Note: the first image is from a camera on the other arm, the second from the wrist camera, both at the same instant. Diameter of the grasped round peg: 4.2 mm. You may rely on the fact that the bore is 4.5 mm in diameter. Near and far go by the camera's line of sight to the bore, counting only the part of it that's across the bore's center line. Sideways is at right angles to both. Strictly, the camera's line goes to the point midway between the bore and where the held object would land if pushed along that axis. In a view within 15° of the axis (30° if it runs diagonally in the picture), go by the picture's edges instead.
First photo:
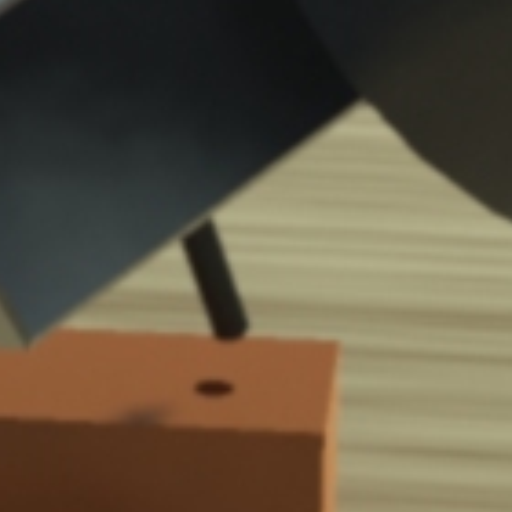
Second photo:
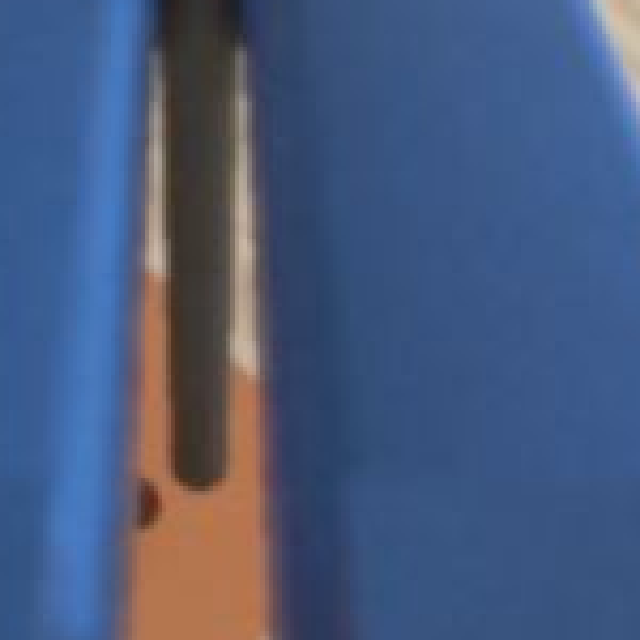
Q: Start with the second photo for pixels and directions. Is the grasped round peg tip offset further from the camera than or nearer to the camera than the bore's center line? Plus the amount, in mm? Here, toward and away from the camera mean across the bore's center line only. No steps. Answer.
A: 1.8 mm further

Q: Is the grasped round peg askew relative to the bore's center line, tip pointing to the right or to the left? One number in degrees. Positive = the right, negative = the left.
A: 17

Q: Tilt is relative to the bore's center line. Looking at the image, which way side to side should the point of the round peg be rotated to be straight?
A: Left

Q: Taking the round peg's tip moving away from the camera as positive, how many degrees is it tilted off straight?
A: 14°

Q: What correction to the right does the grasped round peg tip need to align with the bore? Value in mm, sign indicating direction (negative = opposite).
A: -2.2

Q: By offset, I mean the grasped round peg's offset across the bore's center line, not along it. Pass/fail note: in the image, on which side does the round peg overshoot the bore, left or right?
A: Right
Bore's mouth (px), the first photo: (213, 388)
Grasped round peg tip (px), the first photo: (232, 333)
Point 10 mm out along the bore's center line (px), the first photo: (214, 304)
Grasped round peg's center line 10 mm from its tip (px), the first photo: (208, 262)
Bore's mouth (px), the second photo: (132, 500)
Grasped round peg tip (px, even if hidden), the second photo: (199, 467)
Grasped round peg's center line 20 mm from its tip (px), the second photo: (199, 316)
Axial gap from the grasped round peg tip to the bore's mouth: 5.8 mm
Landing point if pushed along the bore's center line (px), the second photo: (169, 504)
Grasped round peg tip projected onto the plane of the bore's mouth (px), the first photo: (232, 381)

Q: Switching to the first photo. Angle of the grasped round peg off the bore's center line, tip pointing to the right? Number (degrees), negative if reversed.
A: 16

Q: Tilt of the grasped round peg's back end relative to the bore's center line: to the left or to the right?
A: Left

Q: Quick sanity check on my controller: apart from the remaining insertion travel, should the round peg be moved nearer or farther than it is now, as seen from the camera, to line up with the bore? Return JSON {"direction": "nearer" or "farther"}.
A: {"direction": "nearer"}

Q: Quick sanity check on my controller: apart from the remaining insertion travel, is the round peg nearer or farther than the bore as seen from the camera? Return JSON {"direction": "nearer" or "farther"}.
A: {"direction": "farther"}

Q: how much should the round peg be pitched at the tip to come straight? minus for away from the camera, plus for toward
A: +15°

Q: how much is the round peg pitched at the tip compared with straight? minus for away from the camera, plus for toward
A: -15°
